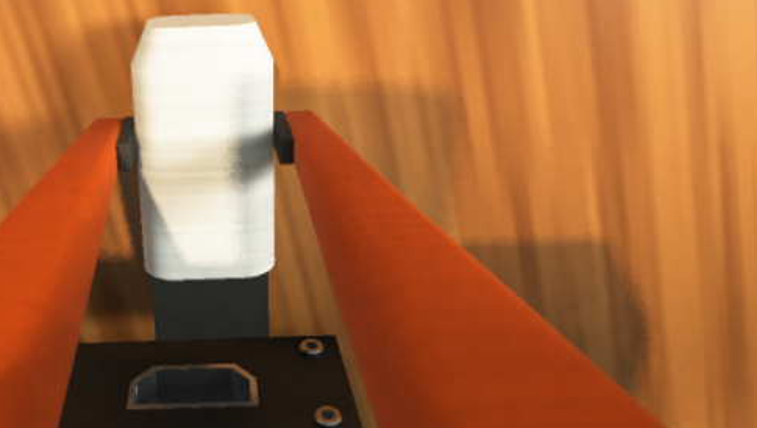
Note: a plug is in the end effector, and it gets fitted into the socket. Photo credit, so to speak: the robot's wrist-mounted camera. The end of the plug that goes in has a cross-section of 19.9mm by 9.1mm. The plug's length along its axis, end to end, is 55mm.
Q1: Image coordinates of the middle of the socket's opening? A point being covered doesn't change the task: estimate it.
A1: (193,385)

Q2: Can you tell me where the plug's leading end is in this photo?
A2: (211,325)

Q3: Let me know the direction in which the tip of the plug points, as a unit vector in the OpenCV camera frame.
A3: [0.04, 0.95, 0.32]

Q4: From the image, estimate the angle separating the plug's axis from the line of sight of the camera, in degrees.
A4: 57°

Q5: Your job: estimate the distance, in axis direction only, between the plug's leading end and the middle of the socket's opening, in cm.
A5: 0.94 cm

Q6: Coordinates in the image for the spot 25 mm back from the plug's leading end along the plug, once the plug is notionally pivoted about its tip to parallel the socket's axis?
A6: (207,198)

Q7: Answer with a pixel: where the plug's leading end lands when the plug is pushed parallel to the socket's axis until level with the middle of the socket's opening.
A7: (213,369)

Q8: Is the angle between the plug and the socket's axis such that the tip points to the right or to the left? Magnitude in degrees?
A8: 0°

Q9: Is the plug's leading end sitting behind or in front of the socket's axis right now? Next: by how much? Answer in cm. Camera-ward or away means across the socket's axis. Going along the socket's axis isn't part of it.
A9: behind, 0.43 cm

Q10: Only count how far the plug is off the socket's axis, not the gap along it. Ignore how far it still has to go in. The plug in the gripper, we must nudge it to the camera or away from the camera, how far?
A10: To the camera, 4.3 mm.

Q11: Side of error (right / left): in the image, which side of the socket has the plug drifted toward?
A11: Right

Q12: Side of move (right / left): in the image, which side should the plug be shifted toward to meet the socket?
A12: Left

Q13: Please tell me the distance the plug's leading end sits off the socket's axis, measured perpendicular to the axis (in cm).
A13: 0.58 cm
